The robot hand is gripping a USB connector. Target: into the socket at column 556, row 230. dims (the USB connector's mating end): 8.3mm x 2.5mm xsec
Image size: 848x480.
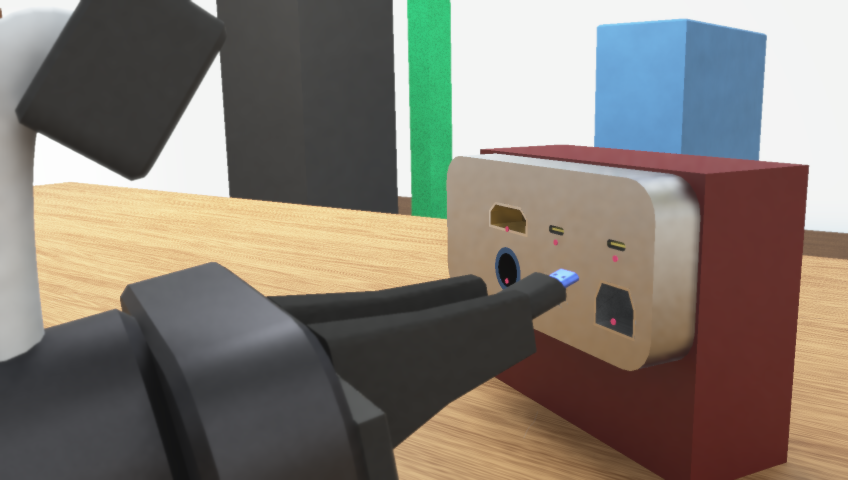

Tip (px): (569, 274)
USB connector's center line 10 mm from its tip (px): (541, 290)
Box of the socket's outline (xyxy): [548, 225, 563, 235]
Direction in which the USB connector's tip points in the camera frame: [0.83, -0.42, 0.37]
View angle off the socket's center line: 54 degrees
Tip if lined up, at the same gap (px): (487, 238)
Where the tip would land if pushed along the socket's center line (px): (645, 263)
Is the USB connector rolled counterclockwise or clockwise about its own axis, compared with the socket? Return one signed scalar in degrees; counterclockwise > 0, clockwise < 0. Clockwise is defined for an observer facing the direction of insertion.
1
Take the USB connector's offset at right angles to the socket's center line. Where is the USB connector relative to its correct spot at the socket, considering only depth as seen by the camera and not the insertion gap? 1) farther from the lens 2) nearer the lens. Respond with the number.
2
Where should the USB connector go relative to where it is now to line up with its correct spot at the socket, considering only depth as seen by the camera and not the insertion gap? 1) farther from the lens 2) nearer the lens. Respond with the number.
1
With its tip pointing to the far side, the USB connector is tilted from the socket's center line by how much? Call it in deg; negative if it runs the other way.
-4
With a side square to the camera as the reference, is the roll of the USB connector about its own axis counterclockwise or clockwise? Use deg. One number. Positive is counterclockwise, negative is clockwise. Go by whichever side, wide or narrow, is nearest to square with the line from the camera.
-28
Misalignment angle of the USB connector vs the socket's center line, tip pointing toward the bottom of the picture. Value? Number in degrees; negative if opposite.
-19
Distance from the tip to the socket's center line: 43.6 mm
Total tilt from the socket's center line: 19 degrees
